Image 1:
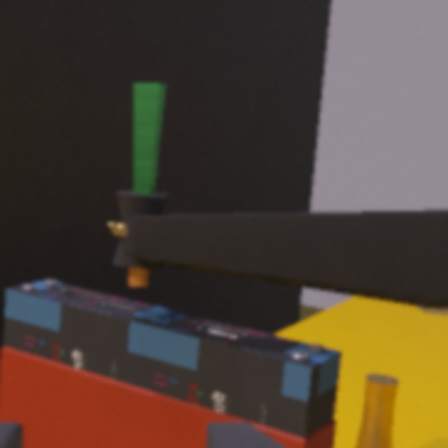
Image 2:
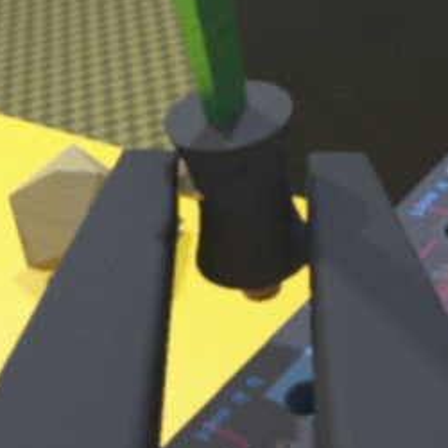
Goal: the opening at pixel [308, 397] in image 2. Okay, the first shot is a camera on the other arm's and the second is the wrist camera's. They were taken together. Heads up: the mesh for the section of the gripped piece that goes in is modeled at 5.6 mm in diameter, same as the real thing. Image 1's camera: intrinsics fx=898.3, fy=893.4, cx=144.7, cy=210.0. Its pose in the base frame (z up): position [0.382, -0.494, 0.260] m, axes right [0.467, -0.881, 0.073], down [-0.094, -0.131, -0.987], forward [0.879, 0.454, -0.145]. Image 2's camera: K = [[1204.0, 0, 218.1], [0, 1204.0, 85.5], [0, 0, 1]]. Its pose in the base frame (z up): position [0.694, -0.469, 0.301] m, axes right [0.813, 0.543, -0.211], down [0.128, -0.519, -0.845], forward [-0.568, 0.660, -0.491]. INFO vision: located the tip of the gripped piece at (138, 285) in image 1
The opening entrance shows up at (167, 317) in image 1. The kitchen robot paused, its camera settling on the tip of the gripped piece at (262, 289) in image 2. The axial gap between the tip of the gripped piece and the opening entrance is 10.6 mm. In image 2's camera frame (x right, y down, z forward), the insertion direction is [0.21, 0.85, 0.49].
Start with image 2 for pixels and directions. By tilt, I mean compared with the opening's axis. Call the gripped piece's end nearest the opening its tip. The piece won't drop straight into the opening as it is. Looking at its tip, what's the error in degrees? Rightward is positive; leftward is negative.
-2°

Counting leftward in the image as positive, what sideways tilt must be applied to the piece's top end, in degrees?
2°

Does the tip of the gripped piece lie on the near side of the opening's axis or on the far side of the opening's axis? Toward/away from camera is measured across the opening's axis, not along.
Far side

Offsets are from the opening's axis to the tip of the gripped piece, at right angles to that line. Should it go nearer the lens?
Yes
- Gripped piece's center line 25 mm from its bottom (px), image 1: (143, 201)
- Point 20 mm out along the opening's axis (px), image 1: (172, 253)
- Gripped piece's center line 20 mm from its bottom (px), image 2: (237, 163)
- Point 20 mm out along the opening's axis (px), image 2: (279, 278)
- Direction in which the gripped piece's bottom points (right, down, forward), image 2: [0.17, 0.86, 0.49]
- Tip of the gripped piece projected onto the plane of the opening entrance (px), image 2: (277, 348)
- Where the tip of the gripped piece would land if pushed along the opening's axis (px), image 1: (135, 319)

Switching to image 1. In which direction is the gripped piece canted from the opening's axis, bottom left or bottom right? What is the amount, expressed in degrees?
1° right

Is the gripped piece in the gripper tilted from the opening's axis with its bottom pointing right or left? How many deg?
1° right
